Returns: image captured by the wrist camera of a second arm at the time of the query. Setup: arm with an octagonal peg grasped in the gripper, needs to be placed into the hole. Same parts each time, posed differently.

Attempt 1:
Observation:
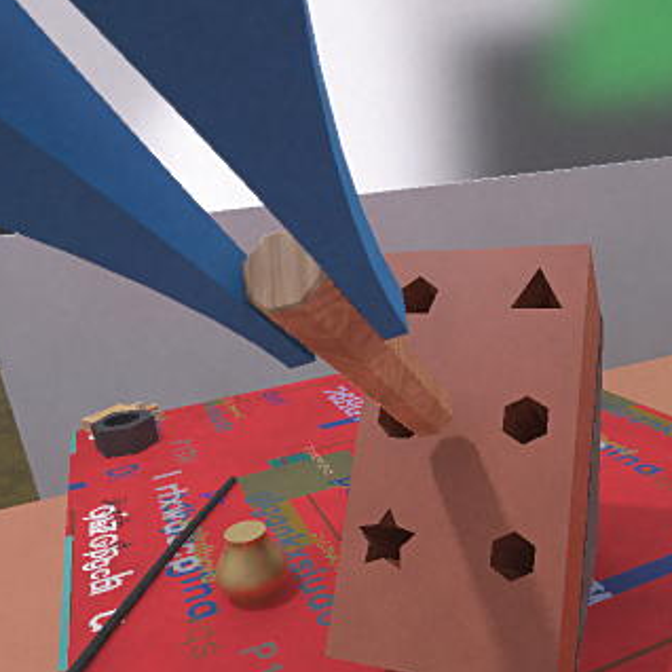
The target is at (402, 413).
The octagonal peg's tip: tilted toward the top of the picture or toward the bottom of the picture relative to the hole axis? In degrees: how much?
0 deg
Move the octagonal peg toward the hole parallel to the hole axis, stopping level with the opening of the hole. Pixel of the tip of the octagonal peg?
(440, 422)

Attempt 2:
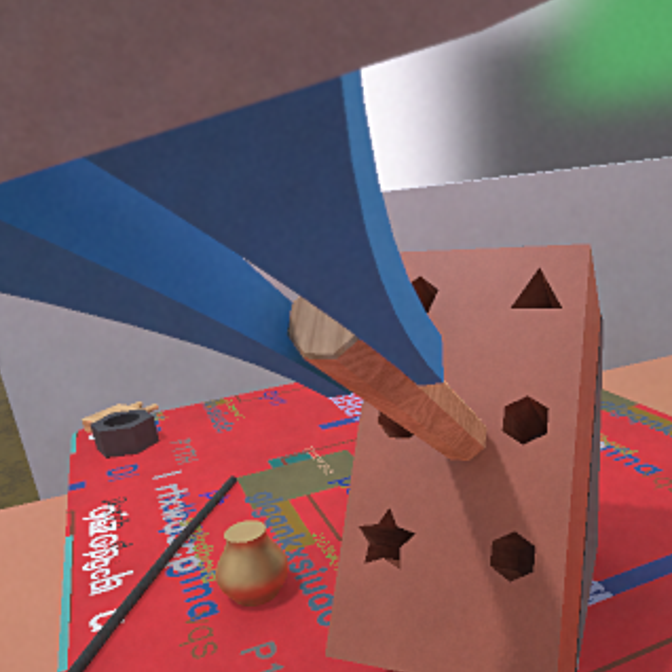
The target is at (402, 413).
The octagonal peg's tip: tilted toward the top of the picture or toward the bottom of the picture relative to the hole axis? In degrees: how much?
0 deg
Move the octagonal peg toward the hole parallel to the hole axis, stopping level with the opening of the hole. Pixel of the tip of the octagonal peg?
(465, 439)

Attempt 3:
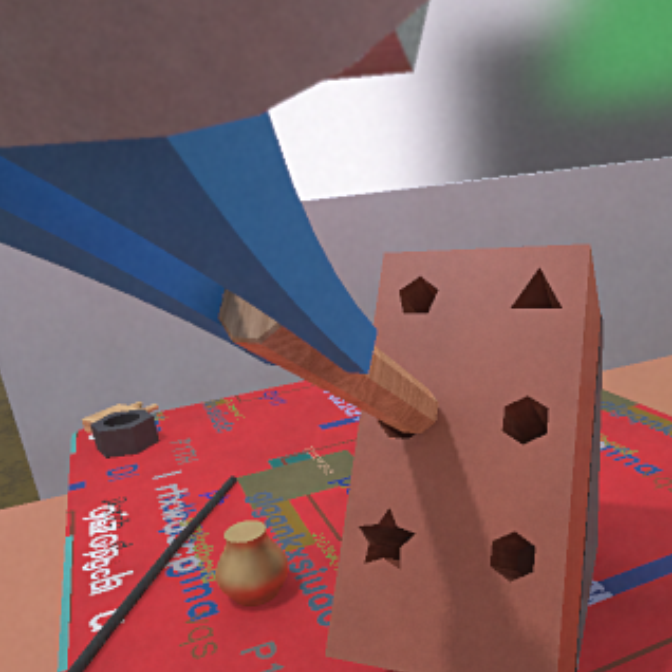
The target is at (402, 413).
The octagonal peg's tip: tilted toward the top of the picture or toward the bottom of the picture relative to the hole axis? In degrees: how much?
Up, 3 deg
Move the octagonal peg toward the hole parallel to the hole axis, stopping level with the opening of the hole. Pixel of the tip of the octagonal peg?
(418, 413)

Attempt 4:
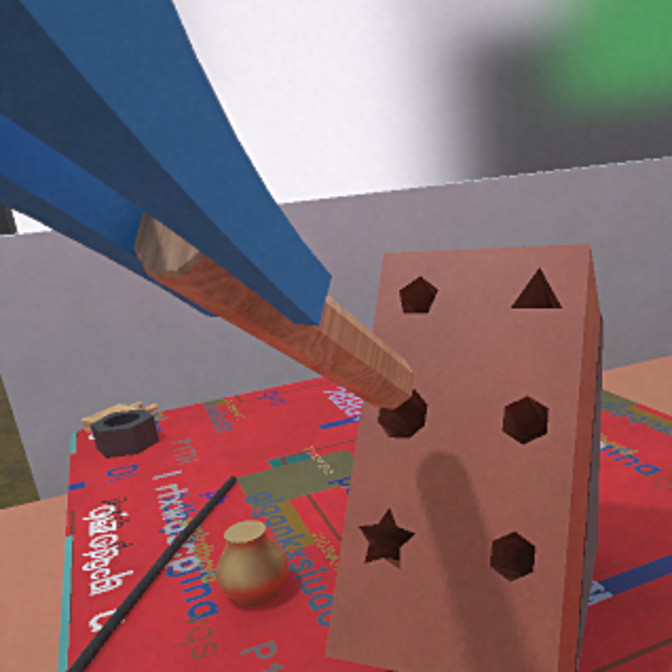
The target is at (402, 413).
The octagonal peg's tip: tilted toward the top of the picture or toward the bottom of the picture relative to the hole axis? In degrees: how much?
Up, 2 deg
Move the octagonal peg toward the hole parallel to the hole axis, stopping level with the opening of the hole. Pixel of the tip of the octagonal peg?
(417, 406)

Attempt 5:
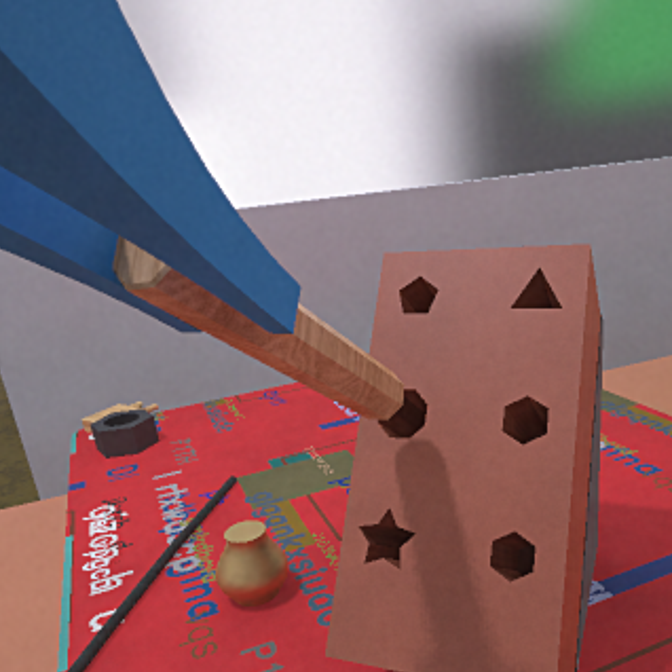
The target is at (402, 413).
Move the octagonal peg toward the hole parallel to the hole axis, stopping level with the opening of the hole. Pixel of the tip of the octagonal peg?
(402, 412)

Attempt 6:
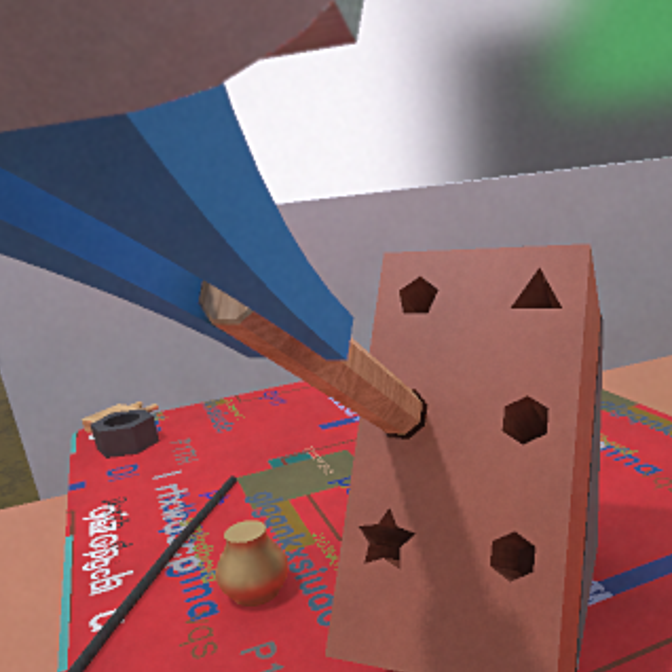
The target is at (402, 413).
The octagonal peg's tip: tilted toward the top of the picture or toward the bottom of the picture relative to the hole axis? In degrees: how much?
0 deg
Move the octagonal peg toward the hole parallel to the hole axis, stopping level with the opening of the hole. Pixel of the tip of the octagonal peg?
(402, 413)

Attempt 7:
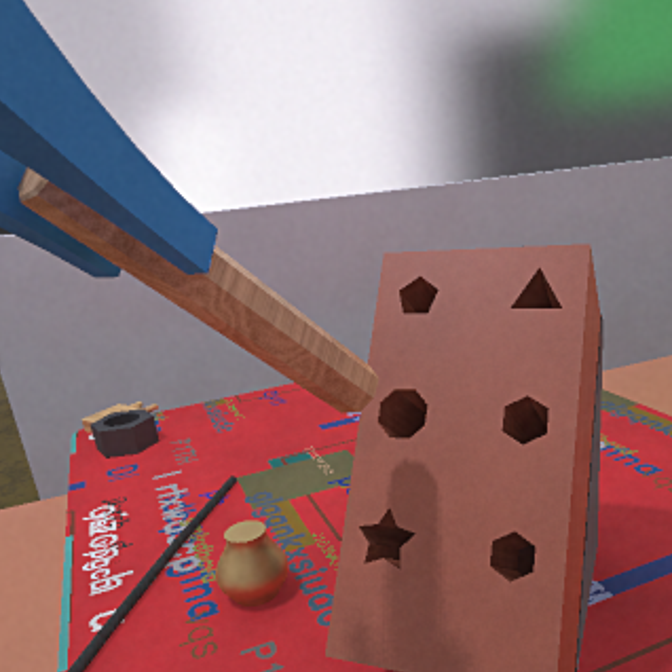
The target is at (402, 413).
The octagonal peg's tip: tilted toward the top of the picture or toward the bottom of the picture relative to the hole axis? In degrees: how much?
Down, 12 deg
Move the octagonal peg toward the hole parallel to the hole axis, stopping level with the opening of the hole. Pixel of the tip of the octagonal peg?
(391, 414)

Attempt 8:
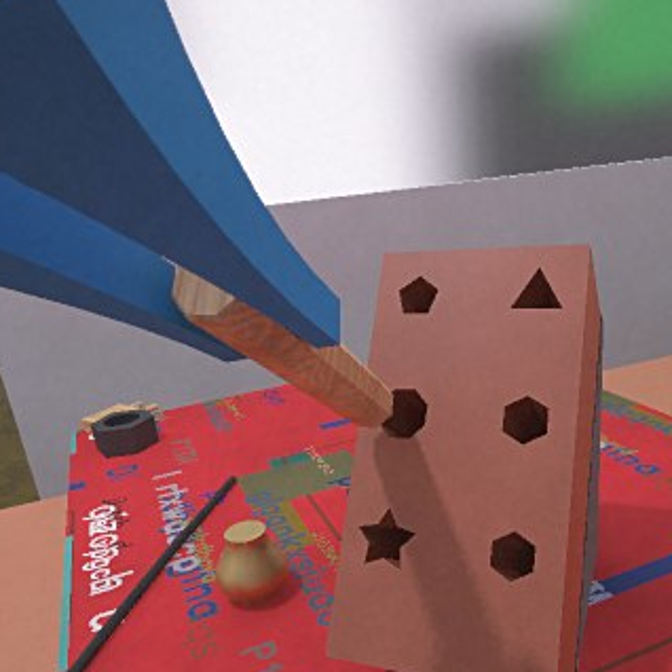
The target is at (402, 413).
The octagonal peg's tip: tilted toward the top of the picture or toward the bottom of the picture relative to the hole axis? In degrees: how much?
Up, 2 deg
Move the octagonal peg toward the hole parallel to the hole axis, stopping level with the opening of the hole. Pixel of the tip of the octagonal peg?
(384, 414)
